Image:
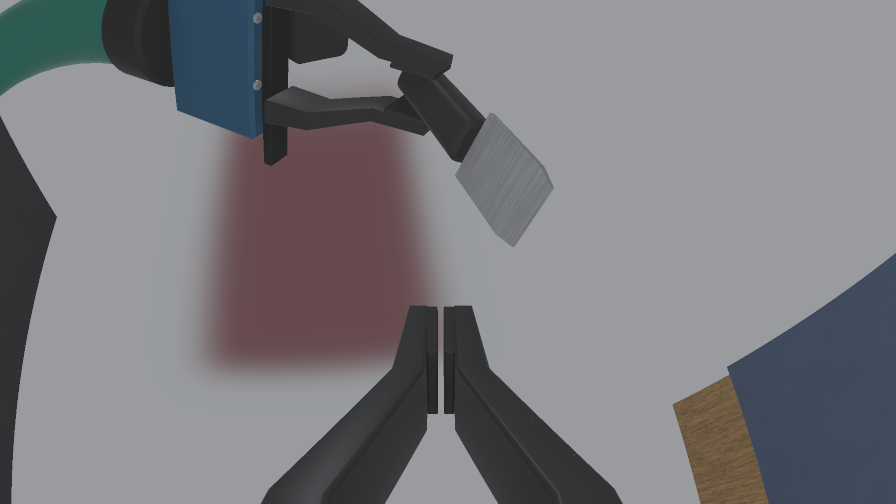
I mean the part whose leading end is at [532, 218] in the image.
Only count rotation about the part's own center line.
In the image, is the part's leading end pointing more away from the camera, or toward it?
toward

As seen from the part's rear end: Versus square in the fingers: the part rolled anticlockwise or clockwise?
anticlockwise
